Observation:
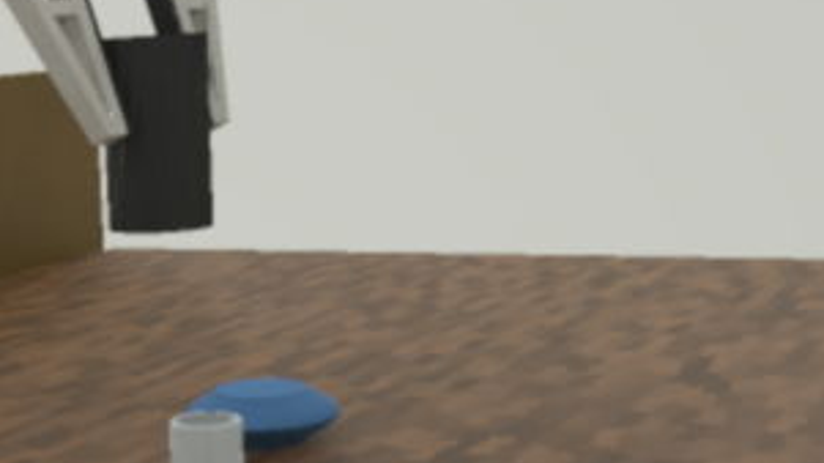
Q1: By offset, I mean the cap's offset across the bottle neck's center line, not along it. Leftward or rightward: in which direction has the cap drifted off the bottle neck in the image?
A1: Leftward
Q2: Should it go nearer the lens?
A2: Yes
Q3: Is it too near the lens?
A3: No
